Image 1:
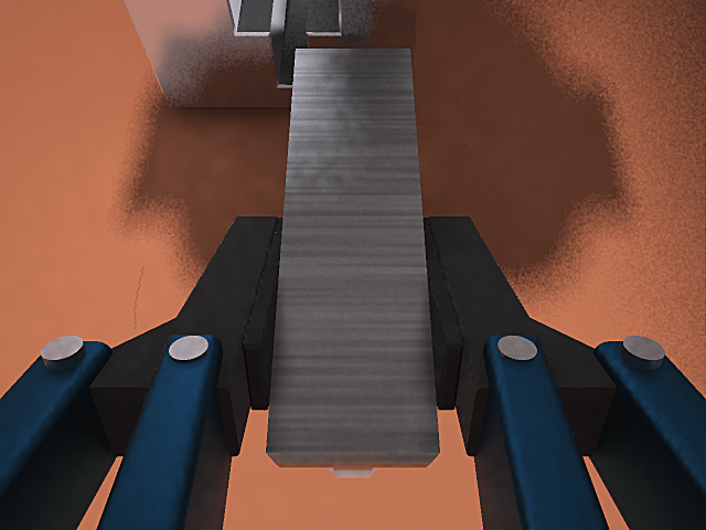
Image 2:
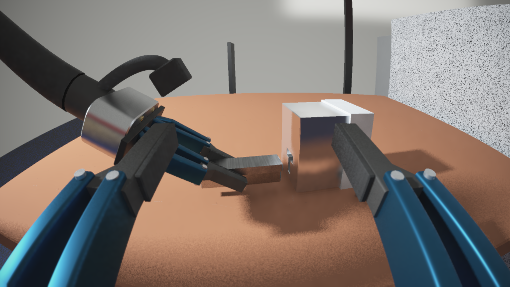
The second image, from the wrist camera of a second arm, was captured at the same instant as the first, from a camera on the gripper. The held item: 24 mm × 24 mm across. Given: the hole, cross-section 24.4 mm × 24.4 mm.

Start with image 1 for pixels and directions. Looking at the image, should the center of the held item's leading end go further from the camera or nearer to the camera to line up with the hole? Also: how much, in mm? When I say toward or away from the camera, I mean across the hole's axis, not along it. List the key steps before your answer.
Image 1: tip at (353, 88), hole at (289, 47)
Image 2: tip at (280, 169), hole at (289, 161)
Let g be the gap along the axis, d the offset away from image 1's camera, and s the offset to the right in image 1
s ≈ 15.3 mm
In image 1 it looks 6.7 mm out along the axis: 0.64 g + 0.76 d - 0.07 s = 6.7
In image 2 it looks 9.8 mm out along the axis: 0.97 g + 0.14 d - 0.22 s = 9.8
Solving: g = 13.8 mm, d = -1.4 mm
Answer: 1.4 mm further

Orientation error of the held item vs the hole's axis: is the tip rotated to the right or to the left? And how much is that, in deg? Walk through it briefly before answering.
Tip at (353, 88)
50 mm back along its center line: (353, 285)
If it were straight, that would be at (352, 284)
The difference has a component of 0.7 px to the right
At about 5.36 px/mm, that's 0.7 / 5.36 = 0.1 mm
Its back end leans asin(0.1 / 50) = 0° that way
Answer: 0 degrees

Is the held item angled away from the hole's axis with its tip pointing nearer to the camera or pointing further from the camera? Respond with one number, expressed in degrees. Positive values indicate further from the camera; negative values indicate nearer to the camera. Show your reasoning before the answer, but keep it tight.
Tip at (353, 88)
50 mm back along its center line: (353, 285)
If it were straight, that would be at (352, 284)
The difference has a component of 0.3 px further from the camera
At about 2.35 px/mm, that's 0.3 / 2.35 = 0.1 mm
Its back end leans asin(0.1 / 50) = 0° that way
Answer: 0
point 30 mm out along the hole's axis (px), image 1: (281, 143)
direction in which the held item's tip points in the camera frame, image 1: [0.00, -0.89, 0.46]
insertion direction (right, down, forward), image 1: [0.00, -0.89, 0.46]
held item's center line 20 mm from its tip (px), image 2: (261, 171)
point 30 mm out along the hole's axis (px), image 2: (262, 164)
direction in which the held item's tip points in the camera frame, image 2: [0.99, -0.08, 0.12]
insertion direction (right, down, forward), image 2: [0.99, -0.07, 0.12]
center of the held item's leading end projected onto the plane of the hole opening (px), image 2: (293, 168)
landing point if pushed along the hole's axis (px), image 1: (353, 47)
